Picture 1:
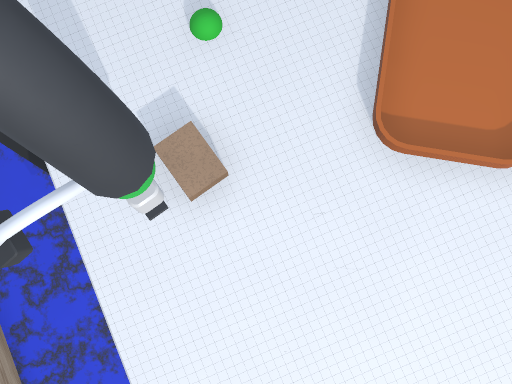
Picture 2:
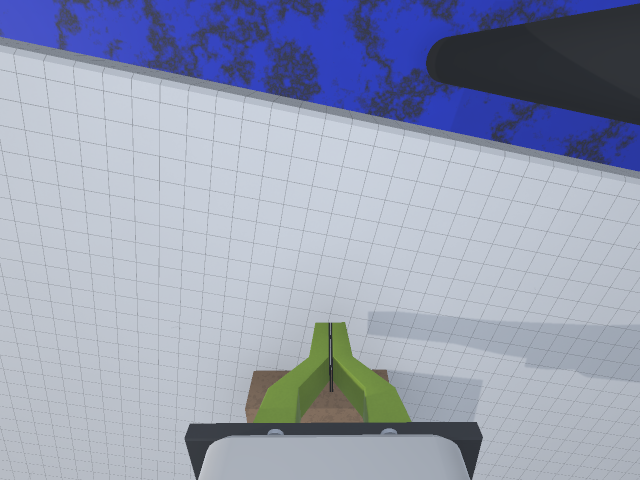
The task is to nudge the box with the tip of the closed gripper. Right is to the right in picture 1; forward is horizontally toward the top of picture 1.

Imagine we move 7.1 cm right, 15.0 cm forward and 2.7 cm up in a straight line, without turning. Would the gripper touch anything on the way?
Yes
